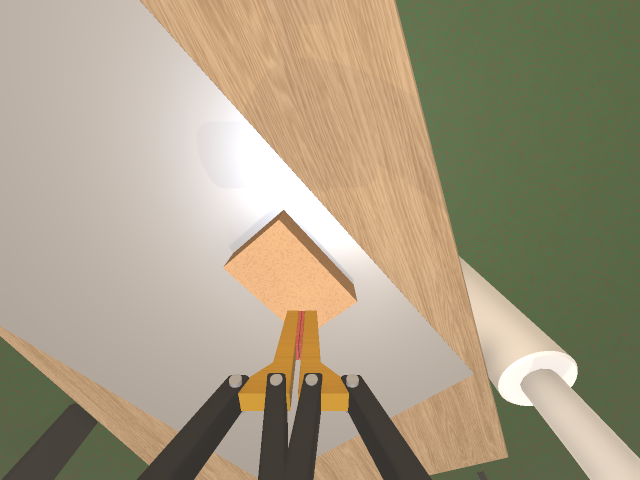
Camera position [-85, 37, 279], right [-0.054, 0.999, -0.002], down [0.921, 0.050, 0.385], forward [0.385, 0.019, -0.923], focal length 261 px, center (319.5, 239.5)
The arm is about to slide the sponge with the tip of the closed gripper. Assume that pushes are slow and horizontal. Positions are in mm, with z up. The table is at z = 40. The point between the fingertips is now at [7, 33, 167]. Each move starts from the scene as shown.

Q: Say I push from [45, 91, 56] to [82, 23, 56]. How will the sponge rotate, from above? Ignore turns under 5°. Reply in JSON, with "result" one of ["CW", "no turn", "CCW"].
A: {"result": "CW"}

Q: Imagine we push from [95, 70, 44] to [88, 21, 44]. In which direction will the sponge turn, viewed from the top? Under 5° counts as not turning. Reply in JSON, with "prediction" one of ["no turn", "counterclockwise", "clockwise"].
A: {"prediction": "clockwise"}

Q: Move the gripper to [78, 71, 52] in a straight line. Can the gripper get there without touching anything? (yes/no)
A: no

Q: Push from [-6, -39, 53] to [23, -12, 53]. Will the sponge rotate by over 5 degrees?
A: No.

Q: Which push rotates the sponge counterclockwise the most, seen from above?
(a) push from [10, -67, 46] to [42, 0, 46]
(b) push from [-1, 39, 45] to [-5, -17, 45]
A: (b)

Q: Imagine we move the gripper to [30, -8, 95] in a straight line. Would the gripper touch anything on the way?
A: No

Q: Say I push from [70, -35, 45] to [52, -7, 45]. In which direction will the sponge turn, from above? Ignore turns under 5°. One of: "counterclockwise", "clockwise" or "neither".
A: clockwise

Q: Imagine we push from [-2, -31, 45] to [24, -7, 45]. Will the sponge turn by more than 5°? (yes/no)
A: no

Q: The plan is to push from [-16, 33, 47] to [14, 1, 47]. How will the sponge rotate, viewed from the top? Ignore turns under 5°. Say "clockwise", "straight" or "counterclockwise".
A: counterclockwise

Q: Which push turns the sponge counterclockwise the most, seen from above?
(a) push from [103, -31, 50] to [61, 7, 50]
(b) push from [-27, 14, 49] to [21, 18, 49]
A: (b)

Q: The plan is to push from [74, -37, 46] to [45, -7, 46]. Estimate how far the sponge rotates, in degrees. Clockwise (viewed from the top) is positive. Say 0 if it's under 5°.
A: 17

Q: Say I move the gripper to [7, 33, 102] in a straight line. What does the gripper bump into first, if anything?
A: Nothing

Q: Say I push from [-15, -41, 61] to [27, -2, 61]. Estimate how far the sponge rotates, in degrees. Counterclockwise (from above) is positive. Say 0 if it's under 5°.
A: 0

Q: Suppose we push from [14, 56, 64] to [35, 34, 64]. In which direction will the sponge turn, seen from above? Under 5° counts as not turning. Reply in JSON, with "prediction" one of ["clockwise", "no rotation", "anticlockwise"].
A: {"prediction": "no rotation"}
